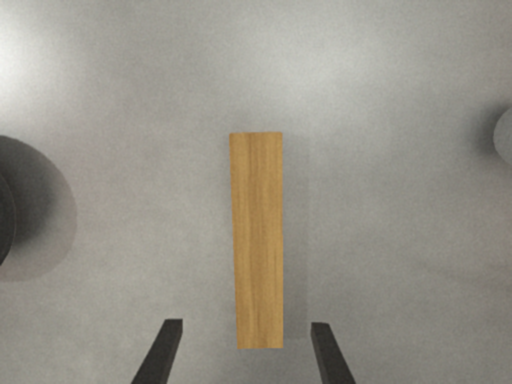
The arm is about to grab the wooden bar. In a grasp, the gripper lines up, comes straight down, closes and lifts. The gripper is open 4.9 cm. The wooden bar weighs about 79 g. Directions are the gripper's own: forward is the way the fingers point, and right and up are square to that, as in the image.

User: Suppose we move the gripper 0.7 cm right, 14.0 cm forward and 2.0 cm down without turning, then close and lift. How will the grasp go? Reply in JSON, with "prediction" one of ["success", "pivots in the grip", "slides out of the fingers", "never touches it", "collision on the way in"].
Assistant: {"prediction": "success"}
